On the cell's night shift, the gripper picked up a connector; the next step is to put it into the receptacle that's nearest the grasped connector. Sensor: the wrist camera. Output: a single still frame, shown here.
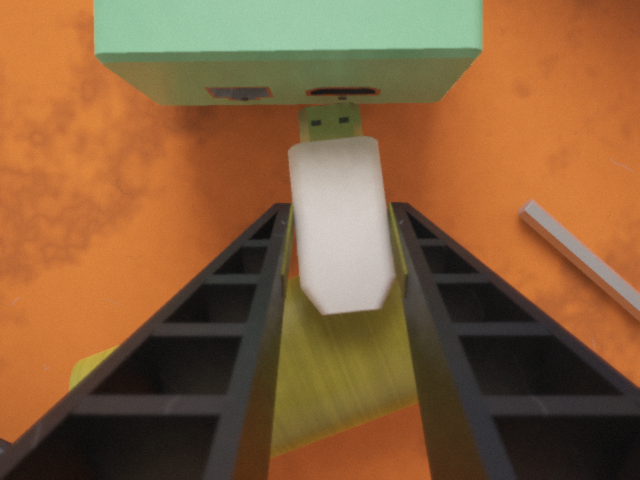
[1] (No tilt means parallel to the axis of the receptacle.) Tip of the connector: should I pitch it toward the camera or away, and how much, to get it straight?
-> Toward, 13°

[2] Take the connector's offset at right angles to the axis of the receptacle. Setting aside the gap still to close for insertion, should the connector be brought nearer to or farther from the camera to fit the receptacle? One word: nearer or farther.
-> nearer

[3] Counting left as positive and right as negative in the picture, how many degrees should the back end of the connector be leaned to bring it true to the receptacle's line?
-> 6°

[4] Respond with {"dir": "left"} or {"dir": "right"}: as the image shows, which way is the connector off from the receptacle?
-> {"dir": "left"}

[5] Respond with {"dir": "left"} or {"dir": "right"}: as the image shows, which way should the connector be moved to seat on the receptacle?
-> {"dir": "right"}

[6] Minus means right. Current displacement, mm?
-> 3 mm
